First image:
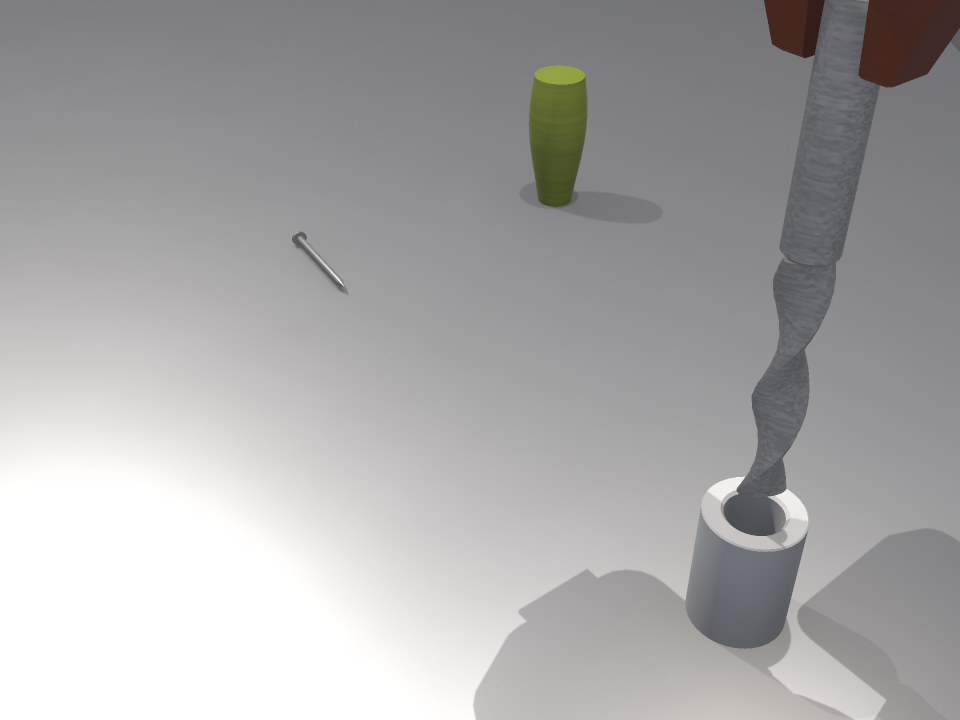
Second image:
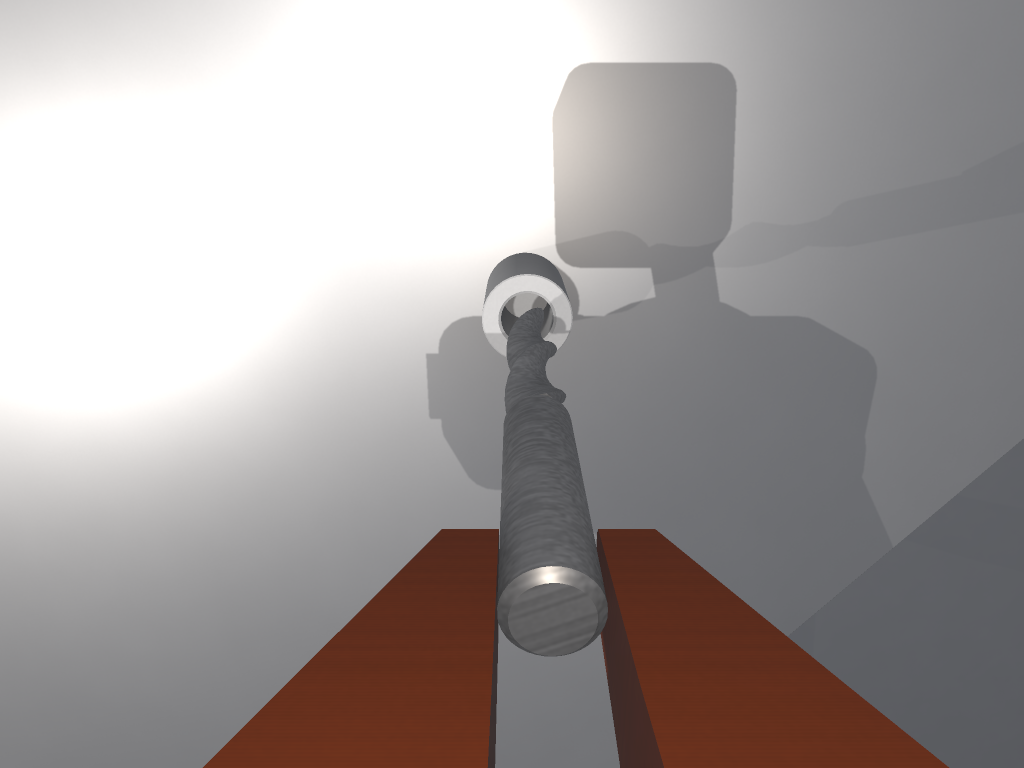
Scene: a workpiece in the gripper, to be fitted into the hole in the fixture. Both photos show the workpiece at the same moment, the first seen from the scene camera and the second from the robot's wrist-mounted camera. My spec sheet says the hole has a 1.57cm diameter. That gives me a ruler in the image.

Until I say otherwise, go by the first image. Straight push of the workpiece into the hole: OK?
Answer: Yes. It's lined up and straight, so guide it straight in.
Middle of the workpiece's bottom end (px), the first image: (761, 489)
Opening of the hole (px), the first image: (755, 511)
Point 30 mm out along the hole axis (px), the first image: (773, 420)
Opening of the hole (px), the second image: (527, 319)
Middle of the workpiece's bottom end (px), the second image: (529, 327)
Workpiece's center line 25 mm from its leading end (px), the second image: (531, 354)
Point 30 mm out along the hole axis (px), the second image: (529, 350)
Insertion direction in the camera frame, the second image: [0.00, -0.36, 0.93]
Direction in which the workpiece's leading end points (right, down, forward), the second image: [0.00, -0.36, 0.93]
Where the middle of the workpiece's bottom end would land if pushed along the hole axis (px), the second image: (529, 319)
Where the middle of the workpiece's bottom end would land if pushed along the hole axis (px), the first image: (756, 512)
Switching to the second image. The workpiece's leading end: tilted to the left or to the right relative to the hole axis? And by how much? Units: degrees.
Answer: 0 degrees
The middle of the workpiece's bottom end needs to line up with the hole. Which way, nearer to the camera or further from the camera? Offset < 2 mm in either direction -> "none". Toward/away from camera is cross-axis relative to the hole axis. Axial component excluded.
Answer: none
